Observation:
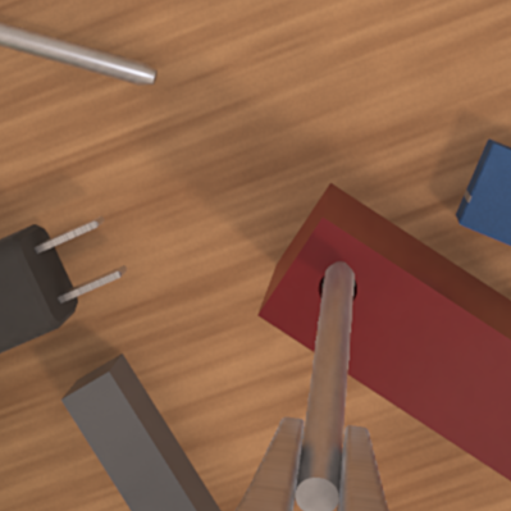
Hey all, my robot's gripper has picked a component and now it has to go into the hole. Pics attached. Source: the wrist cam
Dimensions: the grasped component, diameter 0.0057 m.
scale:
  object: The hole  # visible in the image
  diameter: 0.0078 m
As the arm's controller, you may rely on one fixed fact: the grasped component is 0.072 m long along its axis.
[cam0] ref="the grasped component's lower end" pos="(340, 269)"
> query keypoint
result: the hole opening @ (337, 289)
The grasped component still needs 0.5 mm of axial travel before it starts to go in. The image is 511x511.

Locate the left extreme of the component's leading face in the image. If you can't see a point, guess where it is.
(331, 269)
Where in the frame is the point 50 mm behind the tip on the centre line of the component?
(326, 406)
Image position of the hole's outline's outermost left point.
(318, 288)
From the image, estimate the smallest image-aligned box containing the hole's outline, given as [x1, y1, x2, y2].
[318, 269, 357, 308]
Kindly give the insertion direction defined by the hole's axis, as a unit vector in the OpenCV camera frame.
[0.07, -0.09, 0.99]
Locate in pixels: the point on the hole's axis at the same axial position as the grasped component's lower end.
(337, 289)
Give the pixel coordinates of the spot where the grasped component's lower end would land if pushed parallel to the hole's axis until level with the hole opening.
(340, 269)
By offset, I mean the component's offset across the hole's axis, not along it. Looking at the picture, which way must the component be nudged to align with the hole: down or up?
Down
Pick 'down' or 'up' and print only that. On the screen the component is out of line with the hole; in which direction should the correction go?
down
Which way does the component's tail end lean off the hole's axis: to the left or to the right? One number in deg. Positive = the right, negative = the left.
-1
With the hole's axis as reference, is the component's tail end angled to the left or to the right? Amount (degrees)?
left, 1°
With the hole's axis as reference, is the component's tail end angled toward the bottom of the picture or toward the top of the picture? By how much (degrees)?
down, 10°
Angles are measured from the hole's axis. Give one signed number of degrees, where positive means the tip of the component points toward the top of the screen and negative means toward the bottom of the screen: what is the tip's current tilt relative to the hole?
10
